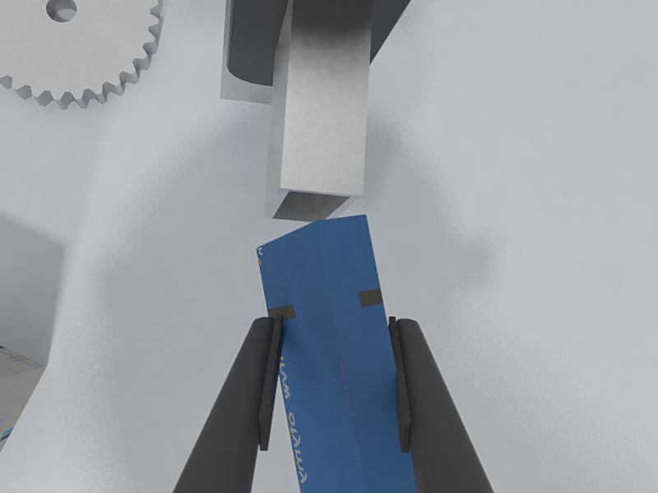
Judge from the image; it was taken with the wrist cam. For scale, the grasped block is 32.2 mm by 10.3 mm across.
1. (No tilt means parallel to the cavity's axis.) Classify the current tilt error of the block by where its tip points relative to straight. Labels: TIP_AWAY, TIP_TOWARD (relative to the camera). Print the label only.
TIP_TOWARD
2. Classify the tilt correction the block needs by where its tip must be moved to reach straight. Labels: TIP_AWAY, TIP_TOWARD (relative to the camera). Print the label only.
TIP_AWAY
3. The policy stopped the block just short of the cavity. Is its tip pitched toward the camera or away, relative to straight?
Its tip is pitched toward the camera.
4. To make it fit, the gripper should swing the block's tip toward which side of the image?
Right
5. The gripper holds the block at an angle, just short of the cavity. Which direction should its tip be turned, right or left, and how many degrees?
Right, 14 degrees
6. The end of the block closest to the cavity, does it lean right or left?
It leans left.
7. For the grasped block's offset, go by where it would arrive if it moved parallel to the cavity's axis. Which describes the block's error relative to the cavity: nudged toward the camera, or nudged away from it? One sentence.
It's nudged toward the camera.
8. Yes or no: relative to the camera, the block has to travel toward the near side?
No
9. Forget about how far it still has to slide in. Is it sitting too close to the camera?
Yes
